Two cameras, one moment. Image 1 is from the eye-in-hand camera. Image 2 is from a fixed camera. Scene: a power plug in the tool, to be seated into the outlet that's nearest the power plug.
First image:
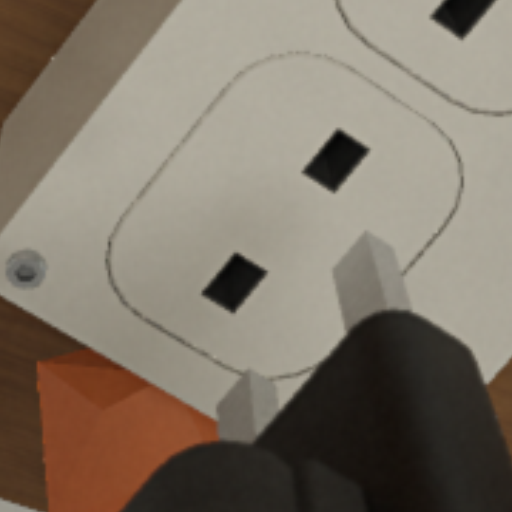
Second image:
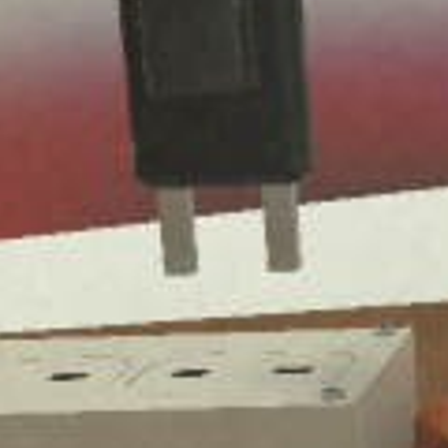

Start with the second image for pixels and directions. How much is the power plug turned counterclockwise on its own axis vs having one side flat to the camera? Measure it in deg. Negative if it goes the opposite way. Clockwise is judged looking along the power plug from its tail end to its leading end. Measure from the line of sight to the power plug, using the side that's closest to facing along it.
-15.5
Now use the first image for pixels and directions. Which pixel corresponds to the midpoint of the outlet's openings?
[284, 222]
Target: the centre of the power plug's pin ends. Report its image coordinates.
[303, 324]
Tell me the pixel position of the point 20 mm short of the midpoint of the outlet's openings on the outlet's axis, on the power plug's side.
[301, 318]
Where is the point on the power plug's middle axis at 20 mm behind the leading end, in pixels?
[325, 450]
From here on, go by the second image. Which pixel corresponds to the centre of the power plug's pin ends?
[233, 272]
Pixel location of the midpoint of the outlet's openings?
[241, 371]
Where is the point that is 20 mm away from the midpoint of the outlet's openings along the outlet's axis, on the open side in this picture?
[233, 278]
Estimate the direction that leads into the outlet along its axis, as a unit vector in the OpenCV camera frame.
[0.05, 0.98, 0.18]
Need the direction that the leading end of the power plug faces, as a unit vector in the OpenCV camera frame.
[0.05, 0.98, 0.18]
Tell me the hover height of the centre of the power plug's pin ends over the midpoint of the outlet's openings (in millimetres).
21.1 mm
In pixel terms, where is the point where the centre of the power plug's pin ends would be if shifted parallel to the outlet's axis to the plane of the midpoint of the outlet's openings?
[241, 371]
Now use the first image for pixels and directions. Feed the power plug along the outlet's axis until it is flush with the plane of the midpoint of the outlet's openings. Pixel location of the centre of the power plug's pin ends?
[285, 223]
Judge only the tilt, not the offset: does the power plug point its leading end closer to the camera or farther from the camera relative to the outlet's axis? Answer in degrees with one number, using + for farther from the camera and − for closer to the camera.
-0.1
